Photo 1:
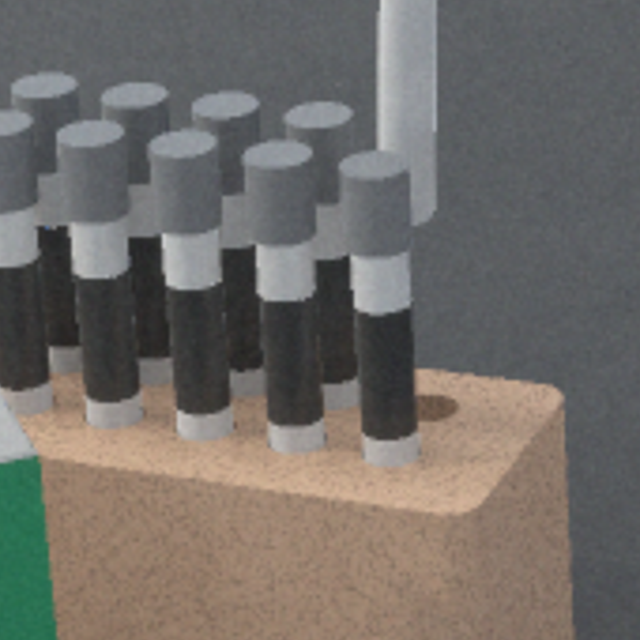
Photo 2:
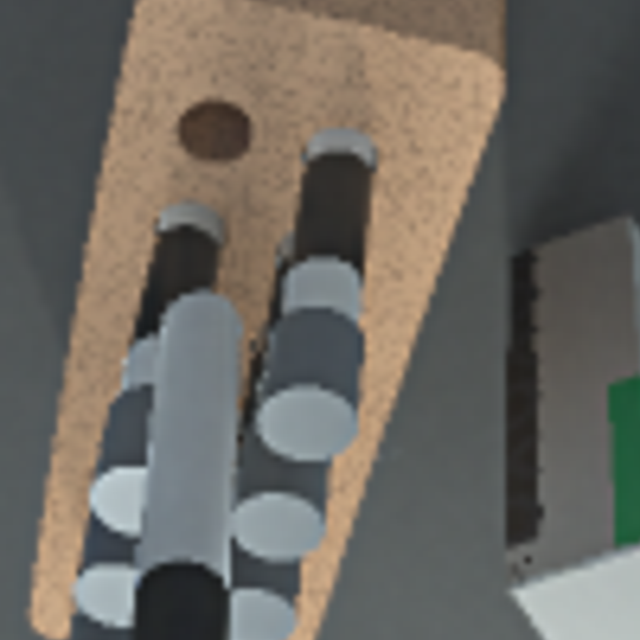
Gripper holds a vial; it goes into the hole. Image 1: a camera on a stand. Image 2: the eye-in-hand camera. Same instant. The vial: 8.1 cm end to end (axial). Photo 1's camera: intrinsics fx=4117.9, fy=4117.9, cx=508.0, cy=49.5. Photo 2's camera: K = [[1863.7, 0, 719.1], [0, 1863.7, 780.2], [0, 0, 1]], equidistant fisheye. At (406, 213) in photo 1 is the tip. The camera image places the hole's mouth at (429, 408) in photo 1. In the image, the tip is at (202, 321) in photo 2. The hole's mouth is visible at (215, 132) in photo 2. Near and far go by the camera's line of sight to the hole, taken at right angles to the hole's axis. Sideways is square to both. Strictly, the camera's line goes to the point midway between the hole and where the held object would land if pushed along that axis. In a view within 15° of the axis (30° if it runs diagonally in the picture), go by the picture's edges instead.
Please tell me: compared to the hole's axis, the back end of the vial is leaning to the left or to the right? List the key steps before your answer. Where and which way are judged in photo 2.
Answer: Tip at (202, 321)
30 mm back along its center line: (187, 518)
If it were straight, that would be at (164, 537)
The difference has a component of 19.3 px to the right
At about 11.17 px/mm, that's 19.3 / 11.17 = 1.7 mm
Its back end leans asin(1.7 / 30) = 3° that way, so its tip points to the left
Final answer: Right

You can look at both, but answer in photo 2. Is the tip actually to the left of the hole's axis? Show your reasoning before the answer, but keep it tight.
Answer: Tip at (202, 321), hole at (215, 132)
Gap along the axis ≈ 32.3 mm
Pushed straight in, it lands at (238, 141)
Its miss has a component of 24.9 px to the right
Scale that way ≈ 8.79 px/mm
Offset = 24.9 / 8.79 = 2.8 mm
Final answer: No

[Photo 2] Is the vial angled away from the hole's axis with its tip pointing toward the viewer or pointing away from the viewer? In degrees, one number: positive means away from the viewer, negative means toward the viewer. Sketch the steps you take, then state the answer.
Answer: If it were straight, the vial would be seen about 40° from end-on
It's seen about 35° from end-on
Its back end leans 40 - 35 = 5° toward the viewer, so its tip points away from the viewer
Final answer: +5
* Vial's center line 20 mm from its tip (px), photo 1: (407, 89)
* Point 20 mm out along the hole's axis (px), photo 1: (422, 284)
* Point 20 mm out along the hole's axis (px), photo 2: (191, 237)
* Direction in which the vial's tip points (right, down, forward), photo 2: [-0.16, -0.76, 0.63]
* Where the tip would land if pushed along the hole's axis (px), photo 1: (418, 416)
